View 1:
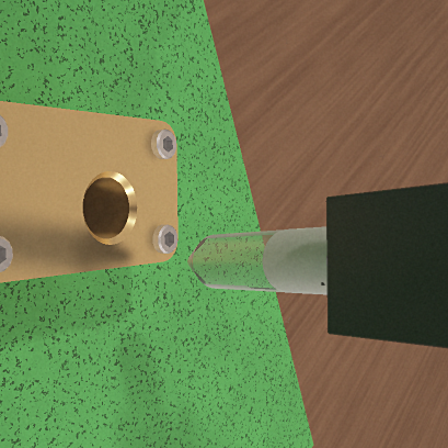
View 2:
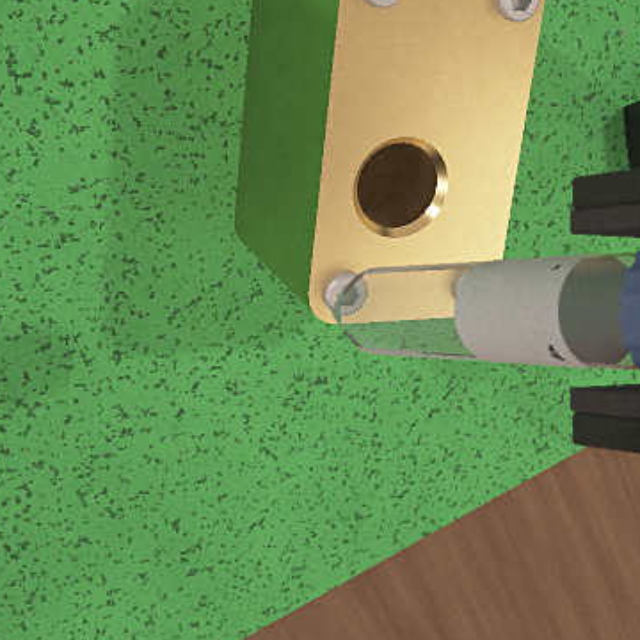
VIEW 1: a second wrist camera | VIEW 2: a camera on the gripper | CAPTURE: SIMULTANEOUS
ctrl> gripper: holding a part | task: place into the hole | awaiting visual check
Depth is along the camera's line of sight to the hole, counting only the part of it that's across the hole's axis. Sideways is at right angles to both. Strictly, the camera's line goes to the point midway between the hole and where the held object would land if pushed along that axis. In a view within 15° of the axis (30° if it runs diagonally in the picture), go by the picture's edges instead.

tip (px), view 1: (193,261)
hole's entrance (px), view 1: (111,208)
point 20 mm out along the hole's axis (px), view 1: (181,210)
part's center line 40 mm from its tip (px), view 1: (297,260)
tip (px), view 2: (340,311)
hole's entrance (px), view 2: (401,188)
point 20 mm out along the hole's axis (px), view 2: (464,229)
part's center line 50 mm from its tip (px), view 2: (565,311)
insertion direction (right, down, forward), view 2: [-0.52, -0.37, 0.77]
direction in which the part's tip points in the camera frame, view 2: [-0.62, 0.00, 0.79]
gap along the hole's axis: 10.1 mm
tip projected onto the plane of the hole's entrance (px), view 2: (314,286)
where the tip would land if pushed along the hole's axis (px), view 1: (160,259)

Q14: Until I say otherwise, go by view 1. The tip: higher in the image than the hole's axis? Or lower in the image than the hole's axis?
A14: lower

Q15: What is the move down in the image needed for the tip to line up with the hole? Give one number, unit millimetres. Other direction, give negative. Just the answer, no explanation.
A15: -10.9

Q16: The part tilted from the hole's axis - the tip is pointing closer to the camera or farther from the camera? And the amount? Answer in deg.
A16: farther, 22°

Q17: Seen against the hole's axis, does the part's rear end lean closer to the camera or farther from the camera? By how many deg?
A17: closer, 22°

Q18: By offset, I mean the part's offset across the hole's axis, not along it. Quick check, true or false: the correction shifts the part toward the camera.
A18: True

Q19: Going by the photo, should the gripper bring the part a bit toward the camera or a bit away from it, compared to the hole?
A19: A bit toward the camera, 16.5 mm.

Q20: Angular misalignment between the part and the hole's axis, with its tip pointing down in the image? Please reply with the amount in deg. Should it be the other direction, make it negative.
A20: 3

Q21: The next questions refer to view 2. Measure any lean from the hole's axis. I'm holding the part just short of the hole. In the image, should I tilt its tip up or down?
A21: Up
